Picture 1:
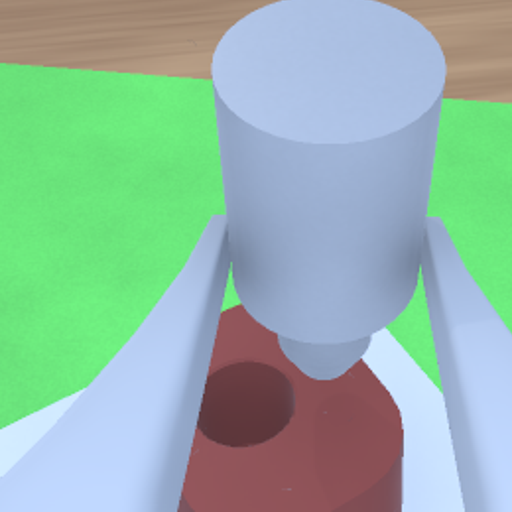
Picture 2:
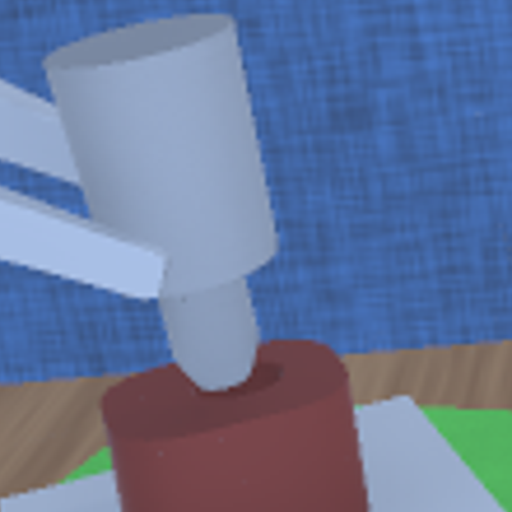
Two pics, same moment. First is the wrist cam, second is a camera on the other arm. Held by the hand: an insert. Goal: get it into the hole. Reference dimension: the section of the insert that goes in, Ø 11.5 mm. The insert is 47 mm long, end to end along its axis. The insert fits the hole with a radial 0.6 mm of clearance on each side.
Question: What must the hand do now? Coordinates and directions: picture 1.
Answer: Swing the insert's tail end 3 deg further from the camera, pivoting on its tip. Move the insert 10.2 mm to the left and 2.0 mm nearer to the camera. Then push it straight in.

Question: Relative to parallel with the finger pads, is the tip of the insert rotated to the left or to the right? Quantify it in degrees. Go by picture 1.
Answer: 0 deg
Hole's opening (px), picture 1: (244, 400)
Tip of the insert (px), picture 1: (324, 356)
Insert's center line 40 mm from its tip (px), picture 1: (328, 113)
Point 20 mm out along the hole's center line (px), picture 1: (234, 284)
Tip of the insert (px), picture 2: (224, 378)
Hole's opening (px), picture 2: (237, 378)
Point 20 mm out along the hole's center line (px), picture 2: (213, 243)
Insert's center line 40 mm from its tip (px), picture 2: (152, 92)
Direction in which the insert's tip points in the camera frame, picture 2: [0.18, 0.94, 0.28]
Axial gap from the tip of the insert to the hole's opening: 4.3 mm
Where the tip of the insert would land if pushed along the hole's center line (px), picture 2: (230, 408)
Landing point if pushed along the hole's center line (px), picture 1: (325, 380)
